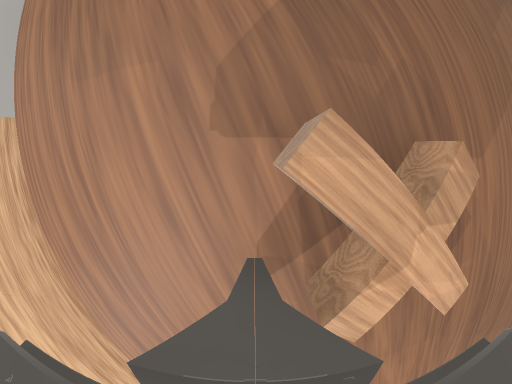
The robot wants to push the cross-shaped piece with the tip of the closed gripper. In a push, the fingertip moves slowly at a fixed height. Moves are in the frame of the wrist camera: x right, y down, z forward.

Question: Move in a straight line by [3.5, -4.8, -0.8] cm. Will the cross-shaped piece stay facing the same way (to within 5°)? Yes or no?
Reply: No

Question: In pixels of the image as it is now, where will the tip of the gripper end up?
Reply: [342, 161]

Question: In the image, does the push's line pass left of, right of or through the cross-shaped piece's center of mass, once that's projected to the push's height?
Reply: Left of it
